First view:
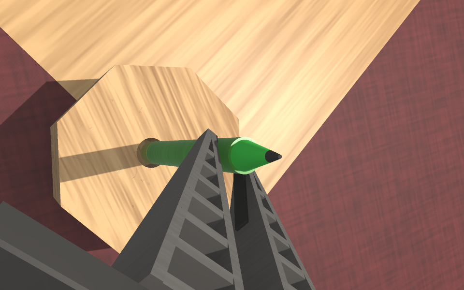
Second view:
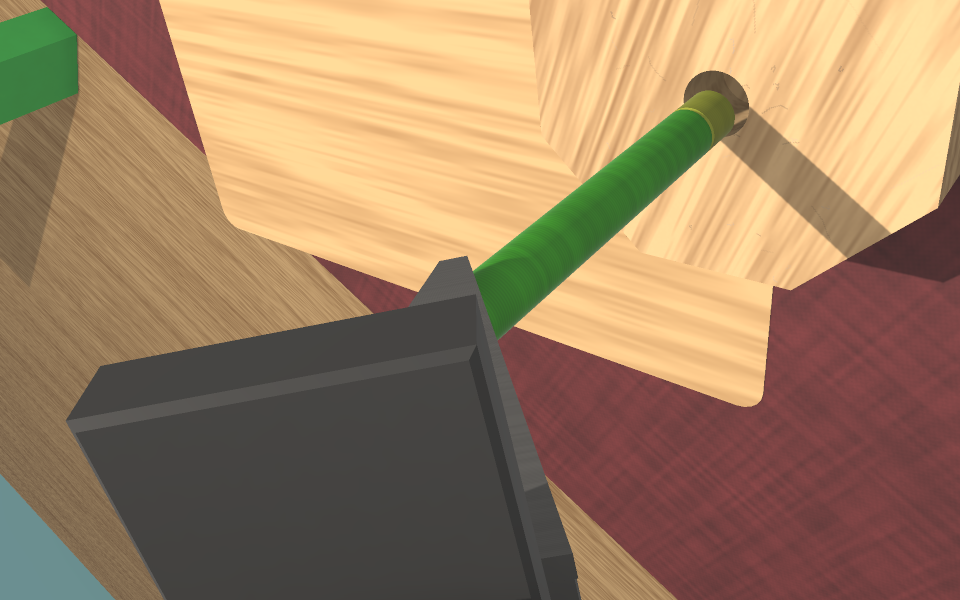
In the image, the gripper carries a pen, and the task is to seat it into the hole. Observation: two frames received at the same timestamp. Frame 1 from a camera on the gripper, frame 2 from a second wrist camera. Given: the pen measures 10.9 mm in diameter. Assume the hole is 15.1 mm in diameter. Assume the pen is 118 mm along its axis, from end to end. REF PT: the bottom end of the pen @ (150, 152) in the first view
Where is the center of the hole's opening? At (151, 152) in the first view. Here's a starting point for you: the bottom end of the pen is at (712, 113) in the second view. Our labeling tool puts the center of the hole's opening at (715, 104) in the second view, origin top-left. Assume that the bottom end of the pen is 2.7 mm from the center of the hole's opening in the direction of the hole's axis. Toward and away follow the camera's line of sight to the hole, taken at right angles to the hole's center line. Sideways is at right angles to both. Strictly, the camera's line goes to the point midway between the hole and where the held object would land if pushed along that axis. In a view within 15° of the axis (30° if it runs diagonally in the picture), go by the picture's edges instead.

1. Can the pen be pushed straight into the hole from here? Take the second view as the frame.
Yes. It's lined up and straight, so slide it straight in.
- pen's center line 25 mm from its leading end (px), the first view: (166, 153)
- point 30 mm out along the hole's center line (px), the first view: (170, 153)
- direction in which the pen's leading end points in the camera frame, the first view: [-0.44, 0.01, 0.90]
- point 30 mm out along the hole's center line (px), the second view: (647, 161)
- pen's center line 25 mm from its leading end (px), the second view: (656, 160)
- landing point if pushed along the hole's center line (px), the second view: (718, 108)
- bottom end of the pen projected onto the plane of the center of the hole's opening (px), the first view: (149, 152)
